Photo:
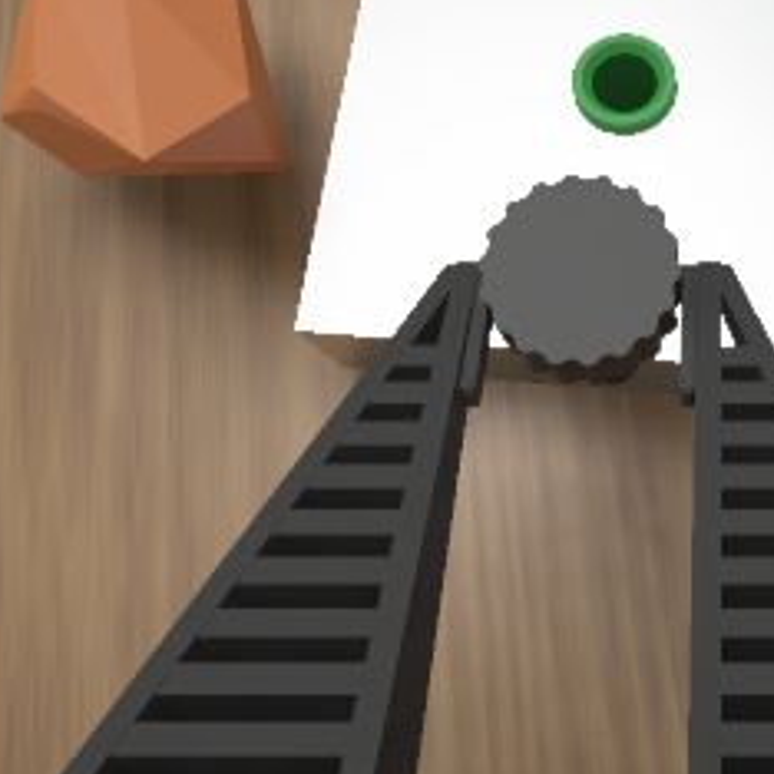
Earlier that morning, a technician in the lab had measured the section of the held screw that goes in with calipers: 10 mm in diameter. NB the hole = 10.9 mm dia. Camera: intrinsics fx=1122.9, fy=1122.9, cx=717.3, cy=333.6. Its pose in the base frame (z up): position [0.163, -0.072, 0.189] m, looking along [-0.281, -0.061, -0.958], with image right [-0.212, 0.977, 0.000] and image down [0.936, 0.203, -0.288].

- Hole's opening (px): (623, 78)
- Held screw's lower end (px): (609, 354)
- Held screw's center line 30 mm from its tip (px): (587, 289)
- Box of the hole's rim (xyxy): [590, 48, 657, 108]
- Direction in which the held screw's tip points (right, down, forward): [0.00, 0.29, 0.96]
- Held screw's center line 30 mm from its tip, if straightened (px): (587, 289)
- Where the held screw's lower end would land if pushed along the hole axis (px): (610, 357)
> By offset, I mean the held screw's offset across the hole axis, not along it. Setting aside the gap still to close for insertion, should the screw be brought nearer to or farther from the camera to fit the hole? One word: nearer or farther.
farther
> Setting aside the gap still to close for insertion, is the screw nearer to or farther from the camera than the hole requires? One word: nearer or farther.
nearer
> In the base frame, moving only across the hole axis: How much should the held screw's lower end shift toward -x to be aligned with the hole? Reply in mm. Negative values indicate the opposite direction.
46.2
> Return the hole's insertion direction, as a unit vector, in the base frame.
[0.00, 0.00, -1.00]
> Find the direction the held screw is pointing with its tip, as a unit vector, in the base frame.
[0.00, 0.00, -1.00]
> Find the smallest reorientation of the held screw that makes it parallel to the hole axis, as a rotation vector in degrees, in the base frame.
[0, 0, 0]
